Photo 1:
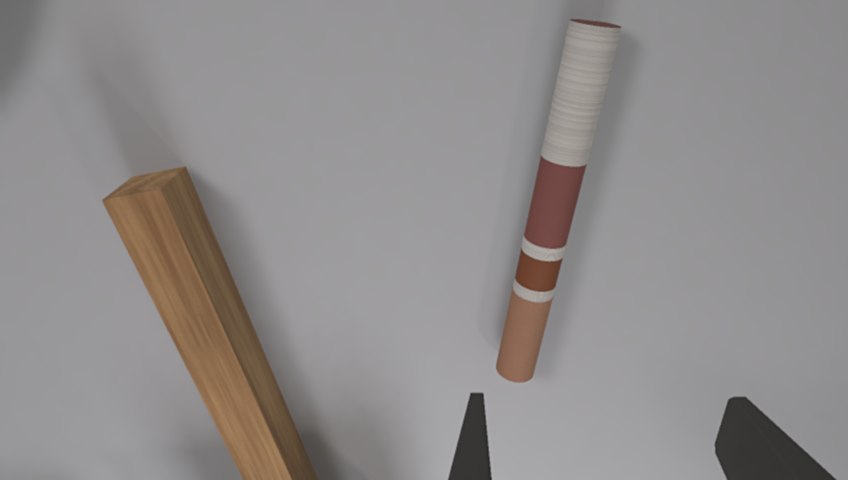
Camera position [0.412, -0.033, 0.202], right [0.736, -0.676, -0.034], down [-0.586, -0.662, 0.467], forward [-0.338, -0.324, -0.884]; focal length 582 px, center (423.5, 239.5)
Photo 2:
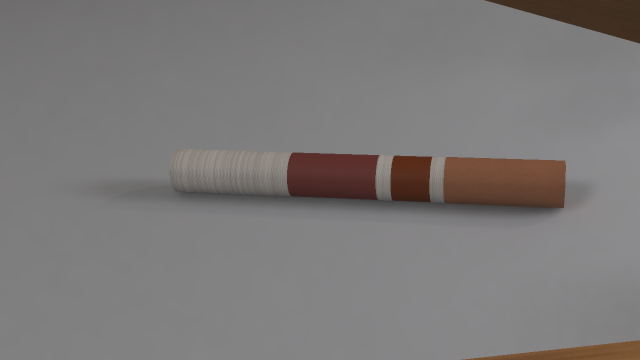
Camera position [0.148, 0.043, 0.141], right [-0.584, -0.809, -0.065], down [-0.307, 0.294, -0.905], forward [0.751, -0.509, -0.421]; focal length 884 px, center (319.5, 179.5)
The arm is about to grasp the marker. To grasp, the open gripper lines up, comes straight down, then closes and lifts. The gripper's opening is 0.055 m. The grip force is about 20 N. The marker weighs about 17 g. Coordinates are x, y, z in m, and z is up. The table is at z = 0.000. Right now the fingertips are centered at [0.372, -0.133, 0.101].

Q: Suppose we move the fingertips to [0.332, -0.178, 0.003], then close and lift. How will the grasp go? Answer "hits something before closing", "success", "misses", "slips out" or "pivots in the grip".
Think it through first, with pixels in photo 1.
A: Open fingertips: [465, 353] and [594, 355]
Their height above the table: 0.003 m
Way in: clear.
The fingers overlap it by 0.013 m from their tips.
Width at the pads: 0.016 m
Once gripped, the pads press on it head-on.
Weight: about 17 g
Center of mass: [548, 223], 0.065 m horizontally from the middle of where it's gripped
The pads can hold that.
Answer: success

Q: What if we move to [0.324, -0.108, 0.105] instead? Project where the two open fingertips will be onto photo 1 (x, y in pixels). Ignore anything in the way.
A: [265, 467] and [493, 472]

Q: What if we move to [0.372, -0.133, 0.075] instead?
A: [476, 348] and [681, 350]

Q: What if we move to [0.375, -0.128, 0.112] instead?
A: [482, 438] and [746, 443]
